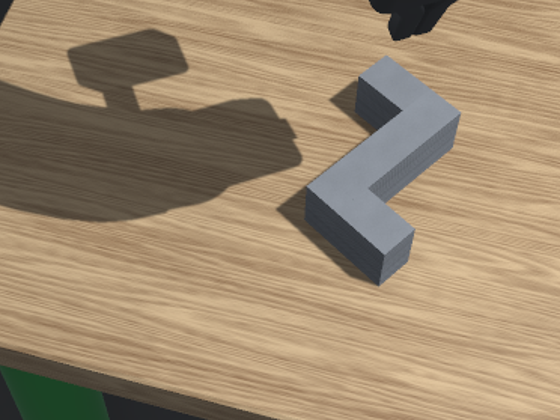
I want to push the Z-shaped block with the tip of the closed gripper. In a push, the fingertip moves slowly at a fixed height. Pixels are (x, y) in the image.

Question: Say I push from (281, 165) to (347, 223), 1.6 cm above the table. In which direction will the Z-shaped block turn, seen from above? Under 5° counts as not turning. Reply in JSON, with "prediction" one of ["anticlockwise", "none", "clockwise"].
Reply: {"prediction": "anticlockwise"}
